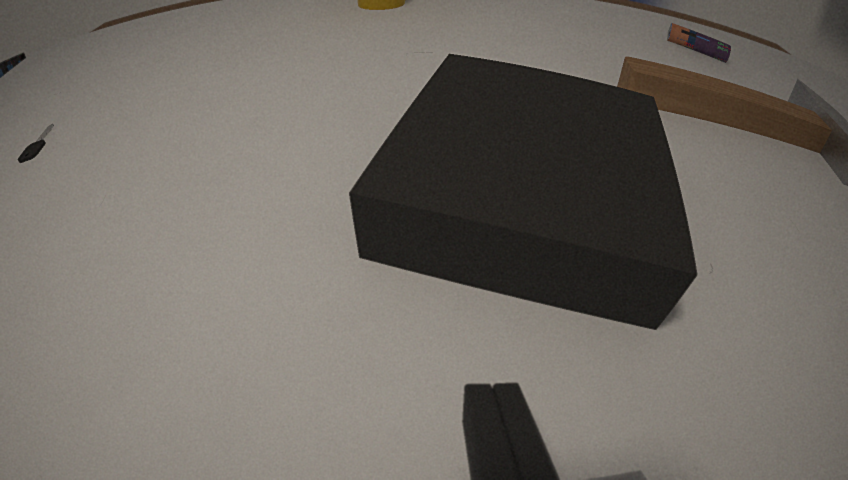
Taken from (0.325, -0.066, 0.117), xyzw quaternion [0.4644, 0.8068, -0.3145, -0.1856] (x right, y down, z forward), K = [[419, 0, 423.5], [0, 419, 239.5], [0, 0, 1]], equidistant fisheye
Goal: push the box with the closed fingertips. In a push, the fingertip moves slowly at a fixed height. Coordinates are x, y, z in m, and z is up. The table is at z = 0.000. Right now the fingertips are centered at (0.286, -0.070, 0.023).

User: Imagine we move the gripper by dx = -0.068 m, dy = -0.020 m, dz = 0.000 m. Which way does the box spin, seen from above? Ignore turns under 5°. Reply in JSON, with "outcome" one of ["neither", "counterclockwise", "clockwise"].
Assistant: {"outcome": "neither"}

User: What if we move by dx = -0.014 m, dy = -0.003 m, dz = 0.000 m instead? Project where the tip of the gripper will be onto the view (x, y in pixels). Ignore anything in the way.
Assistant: (503, 352)

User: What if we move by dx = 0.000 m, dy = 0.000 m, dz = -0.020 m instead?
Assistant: (479, 426)

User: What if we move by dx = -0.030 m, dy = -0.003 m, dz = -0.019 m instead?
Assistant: (512, 337)
